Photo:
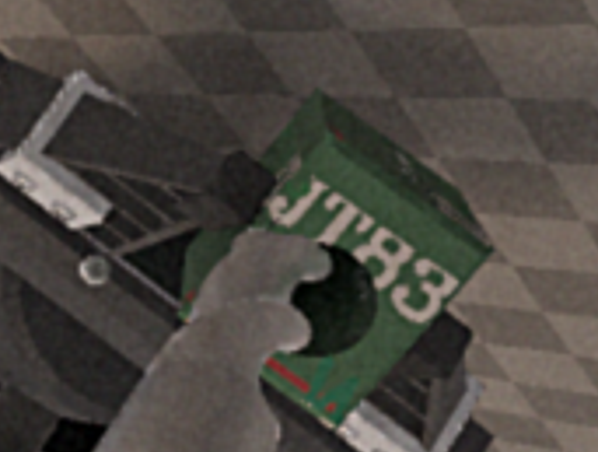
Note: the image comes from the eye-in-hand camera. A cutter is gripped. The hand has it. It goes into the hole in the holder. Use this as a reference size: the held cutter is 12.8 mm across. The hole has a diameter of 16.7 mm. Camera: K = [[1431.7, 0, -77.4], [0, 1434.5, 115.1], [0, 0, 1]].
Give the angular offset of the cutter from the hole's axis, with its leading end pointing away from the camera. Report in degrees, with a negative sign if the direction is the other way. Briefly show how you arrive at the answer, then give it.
Leading end at [281, 255]
50 mm back along its center line: [229, 365]
If it were straight, that would be at [295, 411]
The difference has a component of 47.9 px nearer to the camera
At about 9.76 px/mm, that's 47.9 / 9.76 = 4.9 mm
Its tail end leans asin(4.9 / 50) = 6° that way, so its leading end points further from the camera
=> 6
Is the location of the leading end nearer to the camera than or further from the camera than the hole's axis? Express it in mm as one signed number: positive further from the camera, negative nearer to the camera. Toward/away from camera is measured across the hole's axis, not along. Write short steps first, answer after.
Leading end at [281, 255], hole at [315, 300]
Gap along the axis ≈ 9.7 mm
Pushed straight in, it lands at [279, 234]
Its miss has a component of 69.0 px nearer to the camera
Scale that way ≈ 7.02 px/mm
Offset = 69.0 / 7.02 = 9.8 mm
=> -9.8
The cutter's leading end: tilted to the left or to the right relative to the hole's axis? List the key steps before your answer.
Leading end at [281, 255]
50 mm back along its center line: [229, 365]
If it were straight, that would be at [295, 411]
The difference has a component of 59.5 px to the left
At about 10.53 px/mm, that's 59.5 / 10.53 = 5.7 mm
Its tail end leans asin(5.7 / 50) = 7° that way, so its leading end points to the right
=> Right
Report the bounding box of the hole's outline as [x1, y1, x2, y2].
[253, 241, 378, 357]
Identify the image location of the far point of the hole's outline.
[322, 357]
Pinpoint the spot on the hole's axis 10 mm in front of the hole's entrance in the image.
[319, 325]
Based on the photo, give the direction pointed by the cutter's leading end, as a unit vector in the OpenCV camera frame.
[0.33, -0.12, 0.93]
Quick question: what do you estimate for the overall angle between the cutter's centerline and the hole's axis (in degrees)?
9
